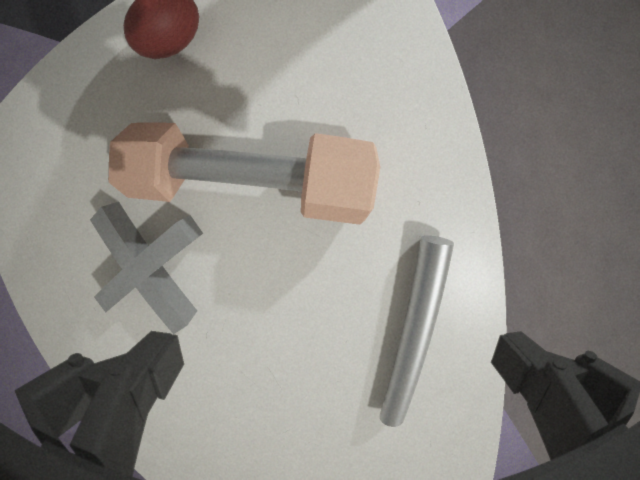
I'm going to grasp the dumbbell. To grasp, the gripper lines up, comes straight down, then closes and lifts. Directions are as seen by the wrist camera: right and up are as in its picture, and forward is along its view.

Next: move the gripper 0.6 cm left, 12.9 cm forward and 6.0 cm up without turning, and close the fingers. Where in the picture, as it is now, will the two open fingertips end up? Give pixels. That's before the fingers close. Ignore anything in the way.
(250, 203) and (391, 207)

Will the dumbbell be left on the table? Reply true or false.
true

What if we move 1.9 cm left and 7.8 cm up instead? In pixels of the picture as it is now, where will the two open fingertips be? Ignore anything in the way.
(137, 110) and (443, 109)

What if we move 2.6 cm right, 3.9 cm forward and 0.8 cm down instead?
(280, 338) and (496, 331)

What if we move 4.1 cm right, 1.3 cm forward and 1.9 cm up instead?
(314, 286) and (558, 280)

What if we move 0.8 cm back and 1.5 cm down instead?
(177, 401) and (498, 396)
